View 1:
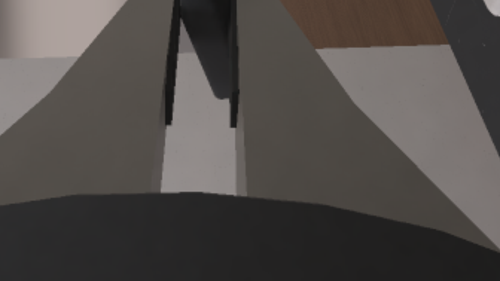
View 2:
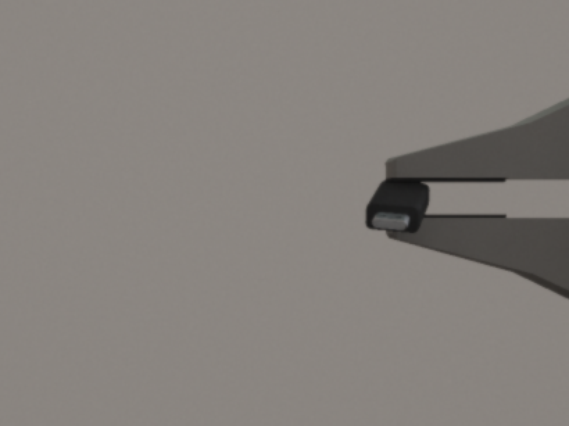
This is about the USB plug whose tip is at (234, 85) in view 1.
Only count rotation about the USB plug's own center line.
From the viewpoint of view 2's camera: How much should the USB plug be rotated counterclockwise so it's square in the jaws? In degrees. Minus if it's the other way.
5
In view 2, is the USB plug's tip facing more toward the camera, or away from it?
toward
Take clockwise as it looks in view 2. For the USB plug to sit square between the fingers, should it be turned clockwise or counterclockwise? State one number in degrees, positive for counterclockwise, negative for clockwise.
5
